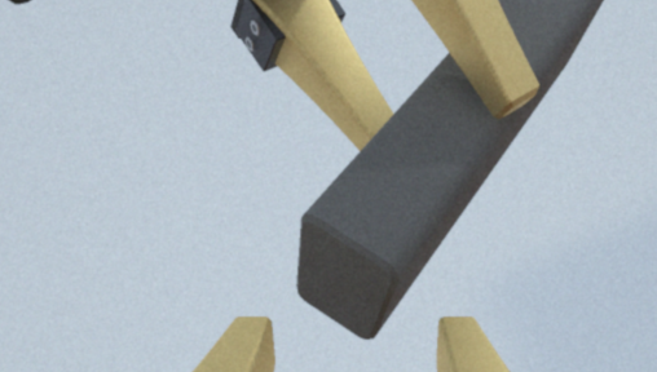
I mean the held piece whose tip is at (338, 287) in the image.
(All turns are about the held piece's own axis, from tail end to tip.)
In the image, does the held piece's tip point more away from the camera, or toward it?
Toward
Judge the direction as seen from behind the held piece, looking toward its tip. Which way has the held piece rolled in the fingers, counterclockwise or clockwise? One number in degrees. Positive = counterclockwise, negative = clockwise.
-18
